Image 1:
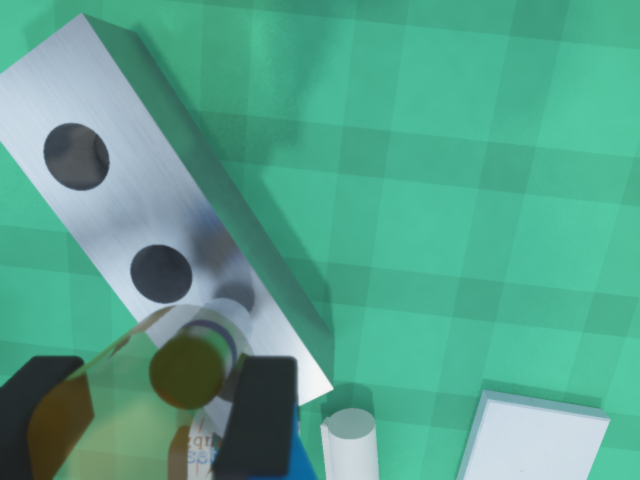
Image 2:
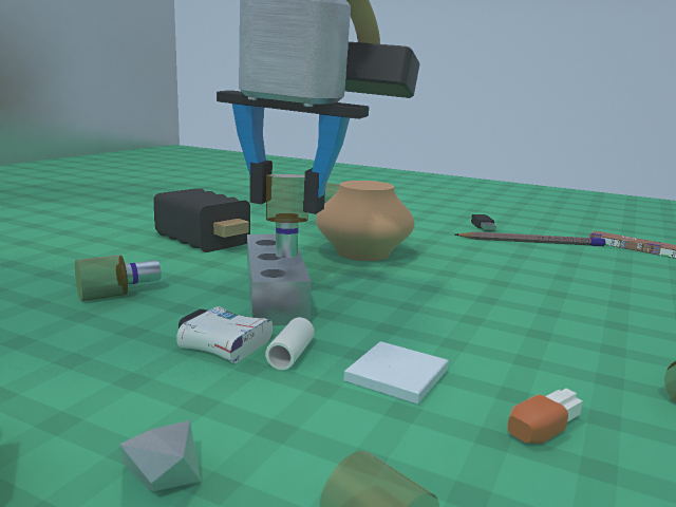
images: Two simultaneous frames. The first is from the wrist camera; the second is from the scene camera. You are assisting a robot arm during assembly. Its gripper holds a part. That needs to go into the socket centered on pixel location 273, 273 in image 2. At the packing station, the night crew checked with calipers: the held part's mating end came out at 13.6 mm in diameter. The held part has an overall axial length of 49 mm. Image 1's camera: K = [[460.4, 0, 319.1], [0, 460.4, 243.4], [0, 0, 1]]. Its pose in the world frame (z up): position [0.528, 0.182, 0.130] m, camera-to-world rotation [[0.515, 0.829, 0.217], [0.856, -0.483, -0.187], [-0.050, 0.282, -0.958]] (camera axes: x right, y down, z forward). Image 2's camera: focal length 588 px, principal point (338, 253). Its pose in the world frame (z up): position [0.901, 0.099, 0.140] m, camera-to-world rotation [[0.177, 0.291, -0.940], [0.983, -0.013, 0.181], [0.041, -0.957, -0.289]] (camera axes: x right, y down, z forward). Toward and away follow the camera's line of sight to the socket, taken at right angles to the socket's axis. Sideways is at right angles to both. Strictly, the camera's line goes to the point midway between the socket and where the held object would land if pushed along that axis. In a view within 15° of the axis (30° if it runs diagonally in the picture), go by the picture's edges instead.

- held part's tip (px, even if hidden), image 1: (225, 324)
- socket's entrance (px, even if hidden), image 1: (235, 377)
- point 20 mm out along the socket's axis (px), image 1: (215, 429)
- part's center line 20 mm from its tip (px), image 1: (194, 363)
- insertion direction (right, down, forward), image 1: [0.05, -0.28, 0.96]
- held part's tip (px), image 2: (286, 255)
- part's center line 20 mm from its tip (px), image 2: (287, 223)
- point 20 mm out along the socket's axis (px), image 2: (273, 240)
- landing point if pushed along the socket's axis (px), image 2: (286, 264)
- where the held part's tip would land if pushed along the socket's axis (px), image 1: (231, 314)

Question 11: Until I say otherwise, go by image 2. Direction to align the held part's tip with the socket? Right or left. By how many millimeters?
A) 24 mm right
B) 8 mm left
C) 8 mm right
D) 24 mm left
B

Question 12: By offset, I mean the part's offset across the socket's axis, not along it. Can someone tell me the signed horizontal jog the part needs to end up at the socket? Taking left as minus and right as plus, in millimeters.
-8 mm

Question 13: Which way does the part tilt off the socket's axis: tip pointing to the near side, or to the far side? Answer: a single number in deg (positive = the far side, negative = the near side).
-5.3

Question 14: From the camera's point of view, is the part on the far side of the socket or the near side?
The far side

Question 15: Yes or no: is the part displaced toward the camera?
No

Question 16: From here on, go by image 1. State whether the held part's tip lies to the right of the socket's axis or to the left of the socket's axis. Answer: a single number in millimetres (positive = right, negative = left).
-8

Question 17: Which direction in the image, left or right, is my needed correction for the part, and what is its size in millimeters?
Right, 8 mm

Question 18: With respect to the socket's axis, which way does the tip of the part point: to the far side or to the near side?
far side

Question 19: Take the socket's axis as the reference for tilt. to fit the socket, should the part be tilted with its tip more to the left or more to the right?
left

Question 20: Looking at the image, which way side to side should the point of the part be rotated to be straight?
Left
